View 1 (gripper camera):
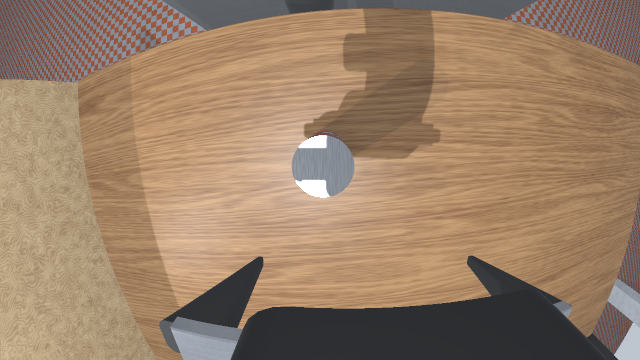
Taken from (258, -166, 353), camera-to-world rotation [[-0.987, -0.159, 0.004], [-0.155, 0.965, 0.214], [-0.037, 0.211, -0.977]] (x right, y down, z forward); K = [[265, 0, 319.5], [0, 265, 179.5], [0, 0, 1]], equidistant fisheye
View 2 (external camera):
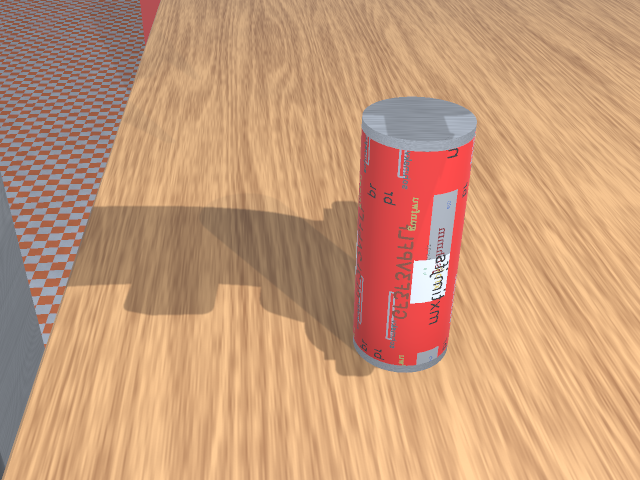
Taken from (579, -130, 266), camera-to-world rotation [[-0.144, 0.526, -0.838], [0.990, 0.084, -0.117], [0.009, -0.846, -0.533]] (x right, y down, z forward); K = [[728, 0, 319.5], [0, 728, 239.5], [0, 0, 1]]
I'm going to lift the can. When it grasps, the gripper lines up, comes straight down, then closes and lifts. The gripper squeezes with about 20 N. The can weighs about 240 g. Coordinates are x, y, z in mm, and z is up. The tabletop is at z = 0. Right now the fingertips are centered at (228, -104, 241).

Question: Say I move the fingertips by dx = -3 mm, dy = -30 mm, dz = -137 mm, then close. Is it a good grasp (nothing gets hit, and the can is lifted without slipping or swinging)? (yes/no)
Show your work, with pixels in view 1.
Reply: Open fingertips: (304, 161) and (413, 164)
Their height above the table: 104 mm
Way in: a finger hits the can at (298, 168).
Answer: no

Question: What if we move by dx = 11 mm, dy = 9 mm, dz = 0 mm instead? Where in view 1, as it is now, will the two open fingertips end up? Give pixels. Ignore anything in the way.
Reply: (242, 271) and (445, 273)

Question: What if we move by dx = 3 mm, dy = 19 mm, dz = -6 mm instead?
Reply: (258, 282) and (446, 282)
